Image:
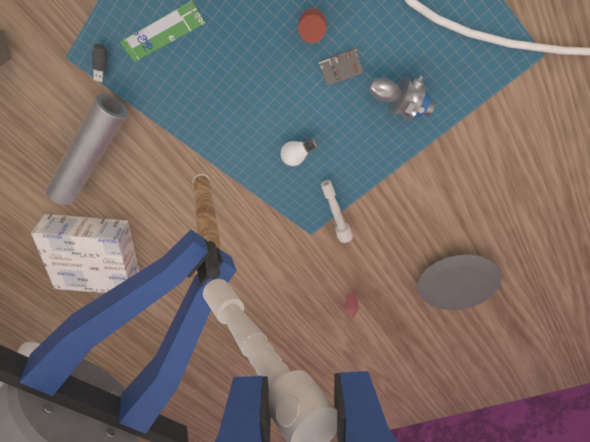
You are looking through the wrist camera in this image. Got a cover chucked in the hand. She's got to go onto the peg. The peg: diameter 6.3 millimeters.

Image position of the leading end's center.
[215, 290]

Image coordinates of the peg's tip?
[213, 274]

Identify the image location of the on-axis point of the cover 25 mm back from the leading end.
[238, 322]

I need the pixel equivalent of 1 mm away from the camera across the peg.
1.8

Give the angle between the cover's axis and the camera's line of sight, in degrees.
37°

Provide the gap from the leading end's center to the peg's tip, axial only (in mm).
17.9 mm

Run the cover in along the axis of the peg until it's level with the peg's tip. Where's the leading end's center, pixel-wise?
[213, 269]

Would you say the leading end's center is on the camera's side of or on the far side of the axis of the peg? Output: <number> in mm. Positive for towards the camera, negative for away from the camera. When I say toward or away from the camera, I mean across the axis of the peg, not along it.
+2.8

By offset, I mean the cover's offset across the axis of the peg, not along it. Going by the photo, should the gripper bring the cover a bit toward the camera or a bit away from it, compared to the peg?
A bit away from the camera, 2.8 mm.

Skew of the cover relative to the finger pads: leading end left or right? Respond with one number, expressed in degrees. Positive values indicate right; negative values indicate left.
-28

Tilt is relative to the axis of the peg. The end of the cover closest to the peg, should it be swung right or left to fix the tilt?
It should be swung right.

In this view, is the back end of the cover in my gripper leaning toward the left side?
No
